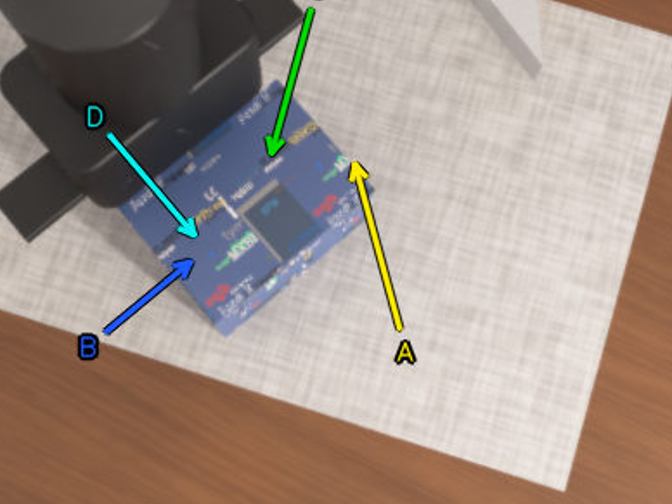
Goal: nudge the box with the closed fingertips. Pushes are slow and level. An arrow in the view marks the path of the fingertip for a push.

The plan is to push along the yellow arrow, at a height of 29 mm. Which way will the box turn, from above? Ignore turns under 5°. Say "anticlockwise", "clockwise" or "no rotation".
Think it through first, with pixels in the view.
The push goes from (399, 328) to (355, 164).
In the view, it goes mostly up.
The center of mass is at (250, 212).
The push's line passes right of the center of mass.
Pushing up, right of the center of mass, turns it counterclockwise.
Answer: anticlockwise
